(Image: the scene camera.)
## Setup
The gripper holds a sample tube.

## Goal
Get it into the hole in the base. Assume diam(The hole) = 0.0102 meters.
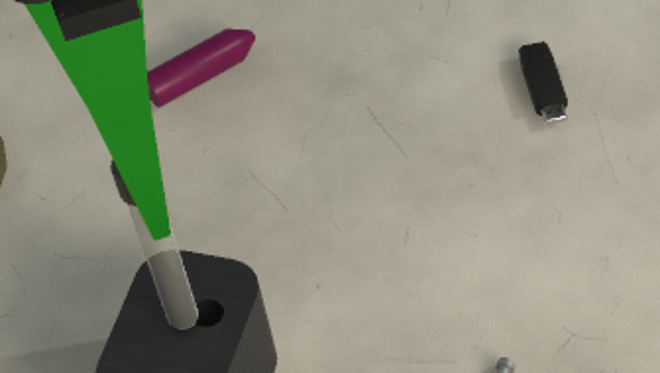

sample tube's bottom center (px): (183, 318)
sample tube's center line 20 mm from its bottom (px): (170, 279)
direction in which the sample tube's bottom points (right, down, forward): [0.03, 0.52, 0.85]
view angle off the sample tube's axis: 37°
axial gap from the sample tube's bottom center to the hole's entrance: 1.7 mm
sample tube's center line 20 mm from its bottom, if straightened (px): (170, 279)
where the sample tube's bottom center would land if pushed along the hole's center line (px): (184, 321)
